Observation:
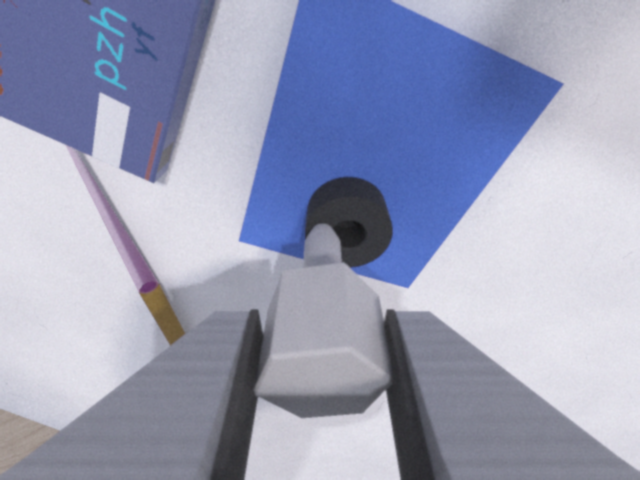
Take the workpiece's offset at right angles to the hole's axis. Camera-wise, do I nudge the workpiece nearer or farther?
farther
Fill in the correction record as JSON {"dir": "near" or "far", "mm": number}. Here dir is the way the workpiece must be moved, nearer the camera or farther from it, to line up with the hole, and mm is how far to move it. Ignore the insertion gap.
{"dir": "far", "mm": 1.5}
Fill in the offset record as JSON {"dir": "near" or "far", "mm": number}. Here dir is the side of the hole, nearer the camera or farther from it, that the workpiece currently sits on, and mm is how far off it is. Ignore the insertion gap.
{"dir": "near", "mm": 1.5}
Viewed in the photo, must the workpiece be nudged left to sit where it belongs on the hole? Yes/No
No
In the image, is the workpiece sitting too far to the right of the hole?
No
